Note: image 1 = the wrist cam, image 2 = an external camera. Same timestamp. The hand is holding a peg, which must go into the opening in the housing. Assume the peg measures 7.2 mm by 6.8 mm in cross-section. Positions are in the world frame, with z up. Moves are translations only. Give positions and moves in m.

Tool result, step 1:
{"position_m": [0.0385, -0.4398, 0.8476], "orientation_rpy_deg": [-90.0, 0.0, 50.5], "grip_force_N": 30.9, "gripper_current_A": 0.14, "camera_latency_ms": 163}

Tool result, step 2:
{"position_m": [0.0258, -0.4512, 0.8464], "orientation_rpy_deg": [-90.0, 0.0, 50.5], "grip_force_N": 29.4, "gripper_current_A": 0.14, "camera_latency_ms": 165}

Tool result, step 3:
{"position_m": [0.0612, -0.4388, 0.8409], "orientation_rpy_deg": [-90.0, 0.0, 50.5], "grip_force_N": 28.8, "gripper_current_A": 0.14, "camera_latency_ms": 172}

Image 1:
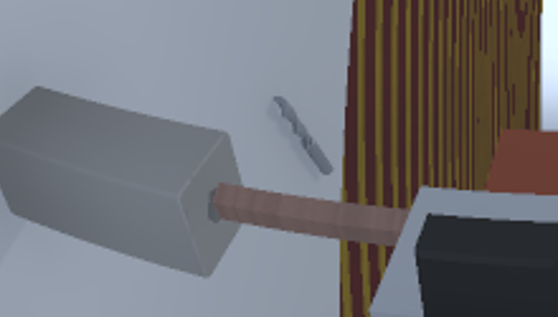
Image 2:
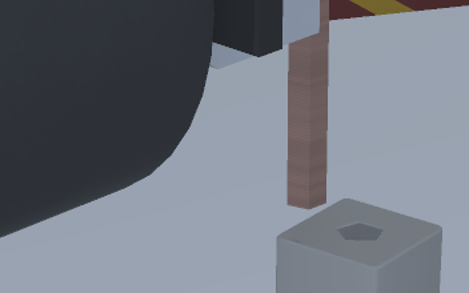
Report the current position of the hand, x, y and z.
[0.0612, -0.4388, 0.8409]
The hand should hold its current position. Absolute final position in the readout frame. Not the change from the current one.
[0.0612, -0.4388, 0.8409]
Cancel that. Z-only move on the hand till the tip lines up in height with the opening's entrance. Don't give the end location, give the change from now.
[0.0000, 0.0000, -0.0059]
